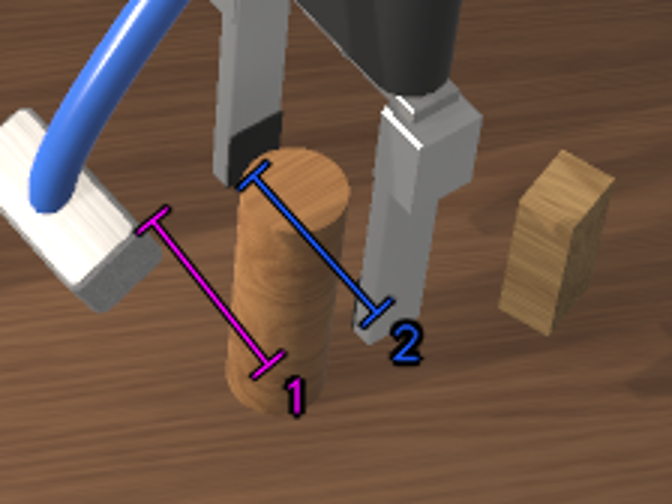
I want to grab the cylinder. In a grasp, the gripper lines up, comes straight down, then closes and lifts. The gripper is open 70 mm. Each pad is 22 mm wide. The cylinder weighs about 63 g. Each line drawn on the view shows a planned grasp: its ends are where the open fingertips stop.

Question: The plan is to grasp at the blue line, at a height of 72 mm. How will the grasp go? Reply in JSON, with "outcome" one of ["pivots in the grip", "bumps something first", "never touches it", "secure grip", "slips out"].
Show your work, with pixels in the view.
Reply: Open fingertips: (253, 175) and (376, 312)
Way in: clear.
The fingers overlap it by 33 mm from their tips.
Width at the pads: 35 mm
Once gripped, the pads press on it head-on.
Weight: about 63 g
Center of mass: (285, 285), 9 mm horizontally from the middle of where it's gripped
The pads can hold that.
Answer: {"outcome": "secure grip"}
